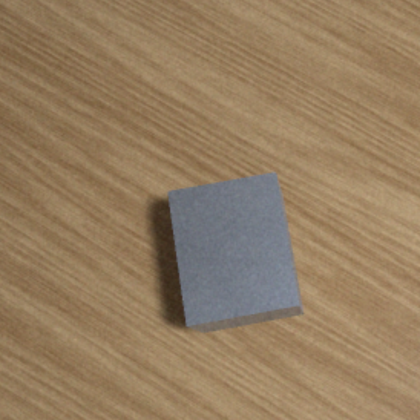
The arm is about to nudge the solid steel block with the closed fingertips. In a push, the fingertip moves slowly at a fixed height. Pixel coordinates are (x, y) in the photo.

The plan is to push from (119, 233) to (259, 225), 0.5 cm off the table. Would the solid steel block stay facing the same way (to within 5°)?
No
